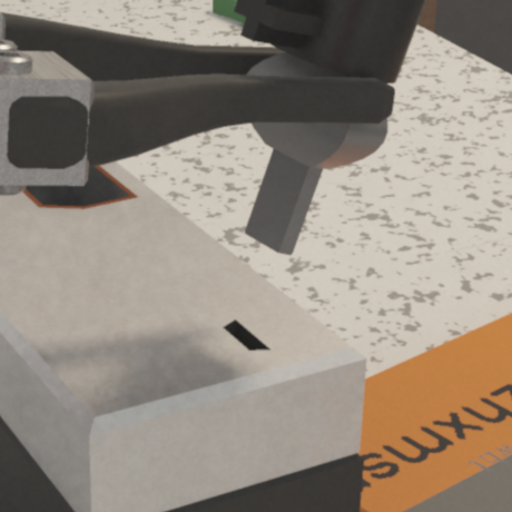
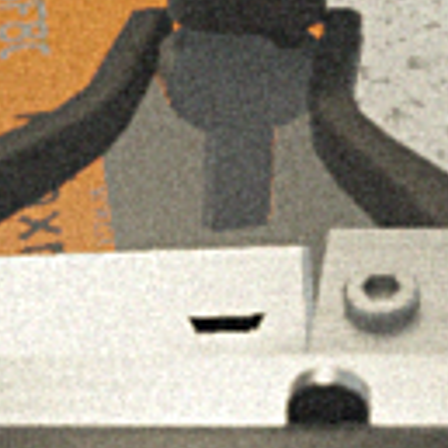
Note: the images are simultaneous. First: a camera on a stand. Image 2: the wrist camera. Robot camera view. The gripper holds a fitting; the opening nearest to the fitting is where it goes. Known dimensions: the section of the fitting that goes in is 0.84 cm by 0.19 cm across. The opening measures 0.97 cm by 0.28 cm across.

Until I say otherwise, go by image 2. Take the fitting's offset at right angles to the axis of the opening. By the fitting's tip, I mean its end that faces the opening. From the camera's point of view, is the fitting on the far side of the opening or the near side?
The far side

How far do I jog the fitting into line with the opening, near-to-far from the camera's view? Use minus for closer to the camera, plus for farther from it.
-2 mm

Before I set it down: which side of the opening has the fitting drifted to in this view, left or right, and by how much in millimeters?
Right, 1 millimeter

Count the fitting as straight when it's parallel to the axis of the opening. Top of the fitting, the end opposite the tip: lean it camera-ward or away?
Camera-ward

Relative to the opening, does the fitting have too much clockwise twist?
No.

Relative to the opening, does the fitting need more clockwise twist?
Yes.
